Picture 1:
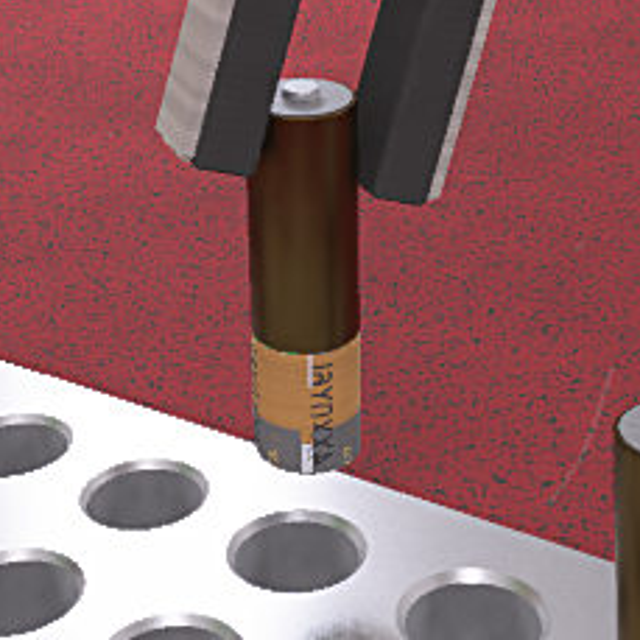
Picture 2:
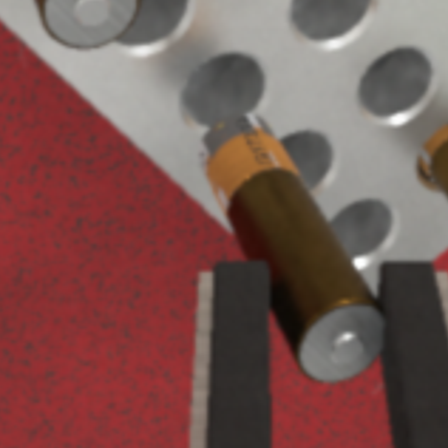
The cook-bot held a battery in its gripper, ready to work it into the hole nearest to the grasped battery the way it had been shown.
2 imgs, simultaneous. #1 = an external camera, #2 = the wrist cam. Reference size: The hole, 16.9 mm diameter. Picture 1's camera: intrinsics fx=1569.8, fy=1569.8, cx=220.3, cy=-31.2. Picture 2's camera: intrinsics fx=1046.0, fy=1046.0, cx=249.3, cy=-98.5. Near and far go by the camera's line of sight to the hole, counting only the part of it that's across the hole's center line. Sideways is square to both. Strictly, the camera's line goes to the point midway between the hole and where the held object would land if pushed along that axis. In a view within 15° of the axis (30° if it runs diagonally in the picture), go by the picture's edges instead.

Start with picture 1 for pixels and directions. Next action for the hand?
Tilt the battery's back end 2° left and 3° away from the camera, pivoting on its leading end. Shift the battery 3 mm left and 2 mm toward the camera. Then push it straight in.
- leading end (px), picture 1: (307, 445)
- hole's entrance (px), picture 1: (295, 549)
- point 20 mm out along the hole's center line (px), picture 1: (286, 415)
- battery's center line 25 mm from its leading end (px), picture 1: (304, 276)
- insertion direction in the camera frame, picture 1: [0.07, 0.97, 0.23]
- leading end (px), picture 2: (235, 146)
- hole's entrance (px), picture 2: (226, 94)
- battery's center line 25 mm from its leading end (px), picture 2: (282, 232)
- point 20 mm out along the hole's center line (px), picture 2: (262, 156)
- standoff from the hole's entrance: 14 mm
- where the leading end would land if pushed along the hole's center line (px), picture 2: (211, 102)
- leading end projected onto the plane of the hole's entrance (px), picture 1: (314, 539)

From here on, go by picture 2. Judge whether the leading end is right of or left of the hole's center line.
left
